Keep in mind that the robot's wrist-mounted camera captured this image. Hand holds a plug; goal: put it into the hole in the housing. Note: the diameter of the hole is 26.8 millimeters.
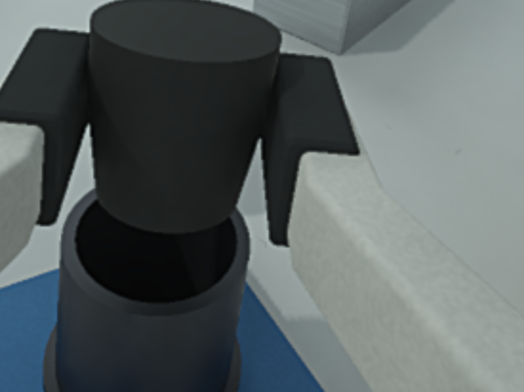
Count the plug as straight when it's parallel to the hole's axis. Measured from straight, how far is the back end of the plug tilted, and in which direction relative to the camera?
9.5°, away from the camera
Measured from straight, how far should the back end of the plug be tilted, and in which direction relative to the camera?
9.5°, toward the camera
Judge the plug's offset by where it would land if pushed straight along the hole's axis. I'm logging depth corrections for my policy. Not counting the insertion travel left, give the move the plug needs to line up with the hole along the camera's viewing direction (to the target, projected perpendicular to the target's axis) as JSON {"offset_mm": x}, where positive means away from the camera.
{"offset_mm": 3.8}
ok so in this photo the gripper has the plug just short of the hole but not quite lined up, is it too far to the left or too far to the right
too far to the right
